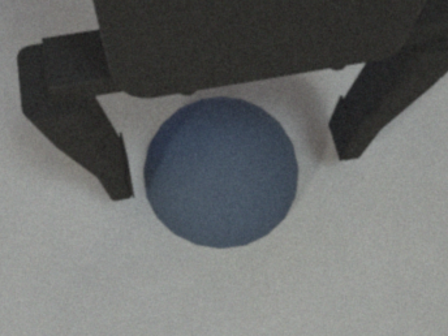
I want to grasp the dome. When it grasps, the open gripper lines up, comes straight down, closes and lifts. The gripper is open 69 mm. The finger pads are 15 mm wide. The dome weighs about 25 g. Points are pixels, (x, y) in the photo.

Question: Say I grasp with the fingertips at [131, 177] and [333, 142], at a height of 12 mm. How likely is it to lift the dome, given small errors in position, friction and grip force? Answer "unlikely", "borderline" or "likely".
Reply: borderline
